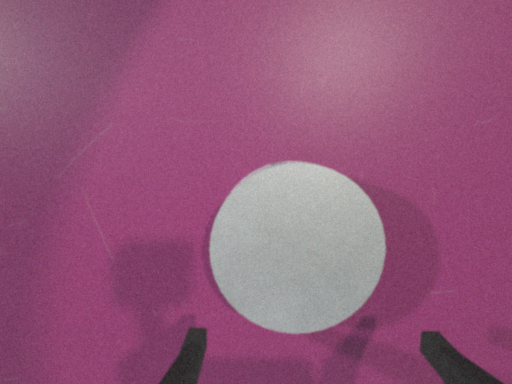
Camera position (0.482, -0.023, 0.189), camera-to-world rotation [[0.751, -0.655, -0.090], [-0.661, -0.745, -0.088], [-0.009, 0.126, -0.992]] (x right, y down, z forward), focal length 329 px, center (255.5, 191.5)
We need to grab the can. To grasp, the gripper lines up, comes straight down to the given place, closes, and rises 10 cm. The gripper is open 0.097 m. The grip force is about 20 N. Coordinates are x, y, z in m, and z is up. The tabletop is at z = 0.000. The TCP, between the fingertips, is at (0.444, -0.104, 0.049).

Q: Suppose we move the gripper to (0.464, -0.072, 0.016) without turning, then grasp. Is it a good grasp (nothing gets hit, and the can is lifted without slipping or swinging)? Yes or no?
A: Yes

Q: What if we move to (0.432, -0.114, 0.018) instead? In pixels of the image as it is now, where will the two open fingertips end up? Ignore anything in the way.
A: (212, 332) and (386, 335)

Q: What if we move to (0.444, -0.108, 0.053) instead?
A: (211, 349) and (429, 352)

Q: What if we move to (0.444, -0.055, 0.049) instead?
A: (132, 259) and (351, 262)

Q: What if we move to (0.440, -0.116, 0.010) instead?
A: (225, 319) and (393, 321)

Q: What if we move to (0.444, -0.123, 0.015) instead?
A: (239, 328) and (412, 331)
